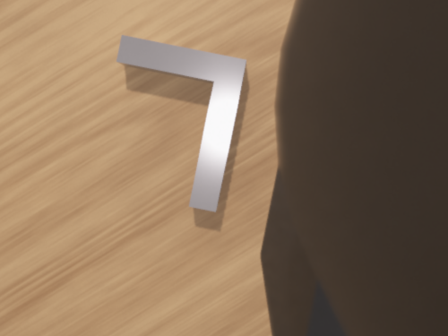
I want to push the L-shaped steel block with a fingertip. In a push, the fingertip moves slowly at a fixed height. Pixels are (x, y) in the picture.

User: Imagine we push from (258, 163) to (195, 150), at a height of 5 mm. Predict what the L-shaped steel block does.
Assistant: It slides, and turns clockwise by about 20° (seen from above).
